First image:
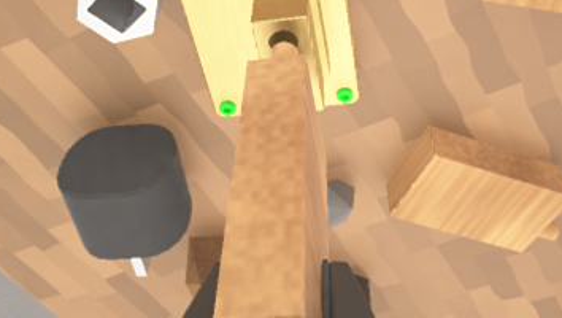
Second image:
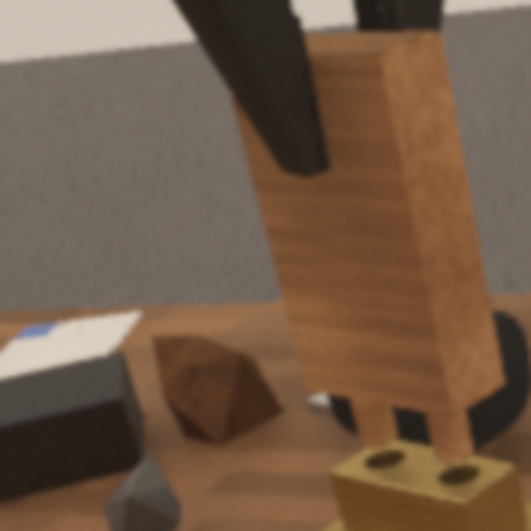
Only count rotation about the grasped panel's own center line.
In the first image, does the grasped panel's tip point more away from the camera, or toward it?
away

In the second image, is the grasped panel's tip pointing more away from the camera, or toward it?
away

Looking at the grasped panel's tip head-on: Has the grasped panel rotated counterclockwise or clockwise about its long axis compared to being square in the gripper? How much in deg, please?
clockwise, 8 degrees
